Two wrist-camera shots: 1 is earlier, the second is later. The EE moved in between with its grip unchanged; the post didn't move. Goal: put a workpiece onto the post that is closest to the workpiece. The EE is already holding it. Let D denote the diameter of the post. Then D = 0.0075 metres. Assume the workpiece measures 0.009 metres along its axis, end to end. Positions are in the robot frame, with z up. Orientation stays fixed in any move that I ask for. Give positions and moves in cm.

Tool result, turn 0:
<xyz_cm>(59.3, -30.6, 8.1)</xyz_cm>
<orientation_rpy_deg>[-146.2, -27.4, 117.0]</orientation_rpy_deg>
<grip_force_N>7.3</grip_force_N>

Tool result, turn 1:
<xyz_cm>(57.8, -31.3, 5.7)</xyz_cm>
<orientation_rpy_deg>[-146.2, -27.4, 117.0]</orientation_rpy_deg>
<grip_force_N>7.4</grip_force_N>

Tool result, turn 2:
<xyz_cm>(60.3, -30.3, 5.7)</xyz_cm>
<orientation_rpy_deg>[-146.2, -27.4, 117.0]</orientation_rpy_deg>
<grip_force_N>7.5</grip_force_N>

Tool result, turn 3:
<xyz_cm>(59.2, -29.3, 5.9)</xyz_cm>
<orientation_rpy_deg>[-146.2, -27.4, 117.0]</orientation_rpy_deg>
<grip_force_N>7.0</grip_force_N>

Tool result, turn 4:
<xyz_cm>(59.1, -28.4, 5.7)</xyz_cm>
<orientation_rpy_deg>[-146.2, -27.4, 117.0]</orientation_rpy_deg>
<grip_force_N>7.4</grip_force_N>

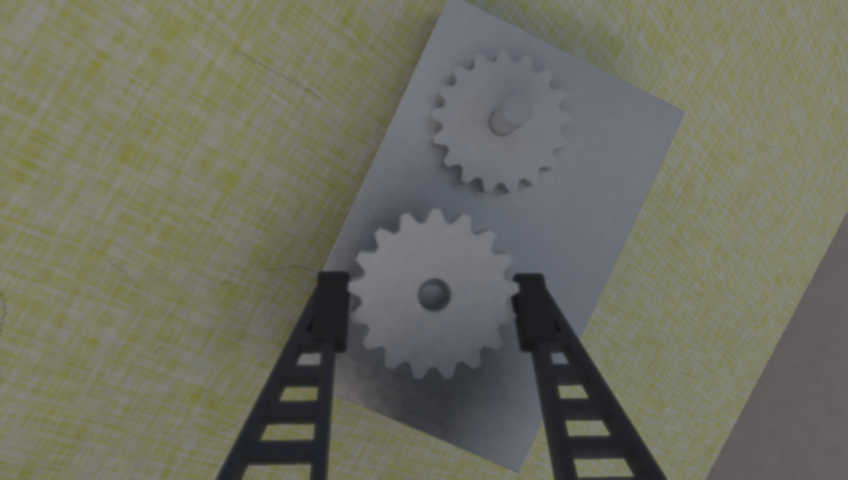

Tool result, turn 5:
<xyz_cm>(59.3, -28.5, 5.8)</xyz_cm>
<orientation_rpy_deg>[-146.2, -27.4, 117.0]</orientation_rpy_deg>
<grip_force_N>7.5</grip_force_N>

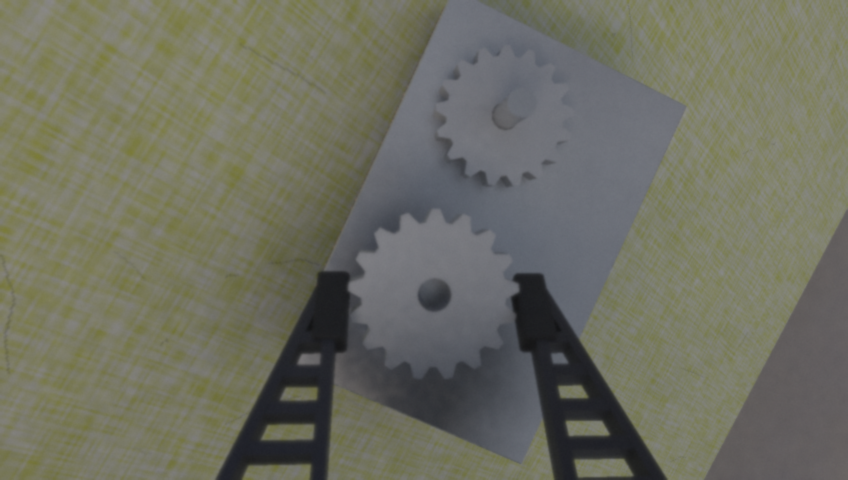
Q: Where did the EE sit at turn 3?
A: (59.2, -29.3, 5.9)
